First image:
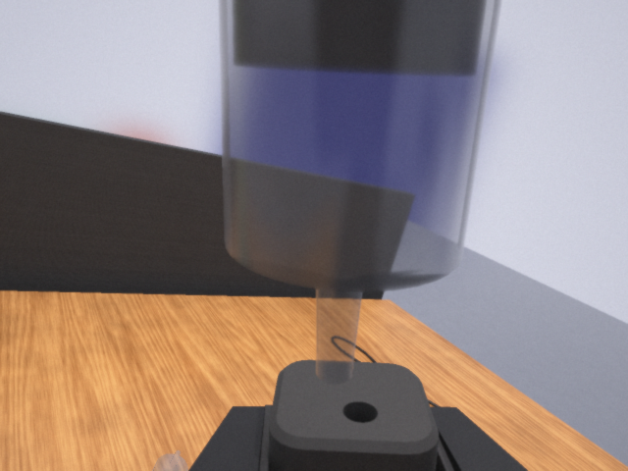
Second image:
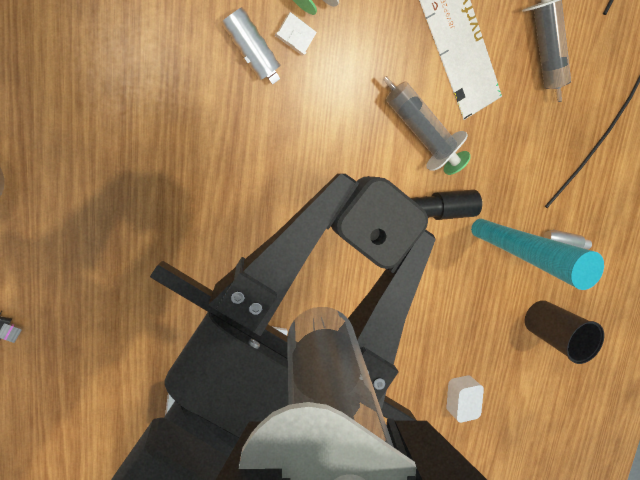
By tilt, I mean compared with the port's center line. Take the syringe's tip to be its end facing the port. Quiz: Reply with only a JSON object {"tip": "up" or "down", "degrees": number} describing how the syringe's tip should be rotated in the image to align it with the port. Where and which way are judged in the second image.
{"tip": "down", "degrees": 5}
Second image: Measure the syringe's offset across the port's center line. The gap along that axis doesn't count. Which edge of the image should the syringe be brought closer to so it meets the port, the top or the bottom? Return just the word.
top
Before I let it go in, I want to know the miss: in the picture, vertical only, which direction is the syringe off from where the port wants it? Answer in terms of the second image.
Down
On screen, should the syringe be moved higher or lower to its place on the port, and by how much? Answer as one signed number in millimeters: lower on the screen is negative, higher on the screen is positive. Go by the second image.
+24.5 mm
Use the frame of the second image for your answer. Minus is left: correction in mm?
27.8 mm
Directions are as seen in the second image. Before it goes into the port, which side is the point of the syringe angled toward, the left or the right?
It's angled toward the right.
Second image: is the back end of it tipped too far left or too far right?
left
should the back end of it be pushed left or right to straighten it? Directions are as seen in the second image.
right
